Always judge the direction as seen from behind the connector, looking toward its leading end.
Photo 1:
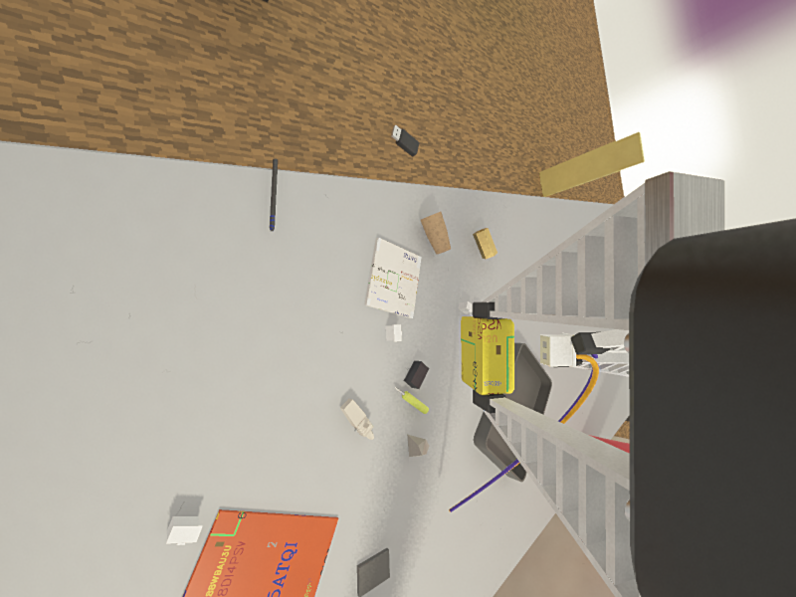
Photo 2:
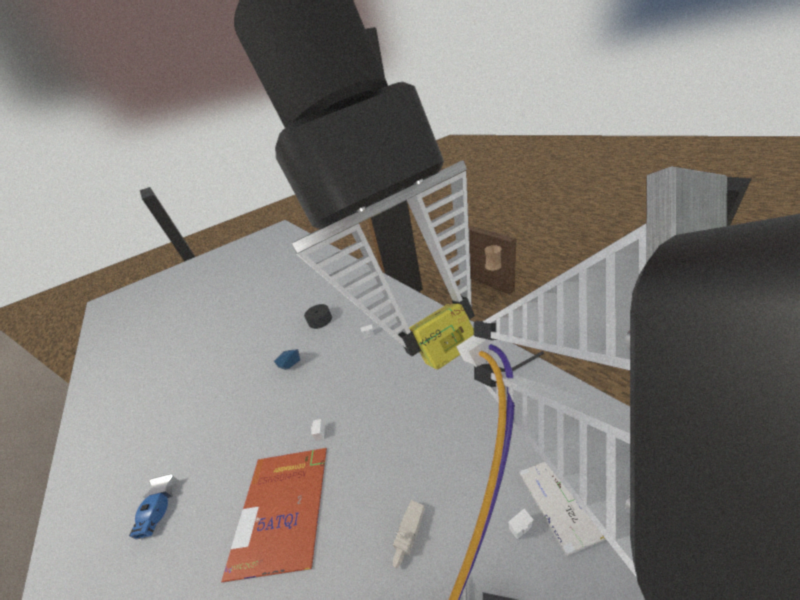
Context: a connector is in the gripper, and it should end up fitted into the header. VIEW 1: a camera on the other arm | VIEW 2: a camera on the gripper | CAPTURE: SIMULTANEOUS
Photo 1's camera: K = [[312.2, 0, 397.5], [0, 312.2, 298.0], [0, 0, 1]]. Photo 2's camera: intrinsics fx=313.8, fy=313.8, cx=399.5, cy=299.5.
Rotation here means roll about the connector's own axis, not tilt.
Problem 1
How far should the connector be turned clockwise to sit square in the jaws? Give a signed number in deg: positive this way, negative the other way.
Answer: 29
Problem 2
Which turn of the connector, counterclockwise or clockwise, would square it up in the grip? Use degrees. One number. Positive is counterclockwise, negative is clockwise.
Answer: -29
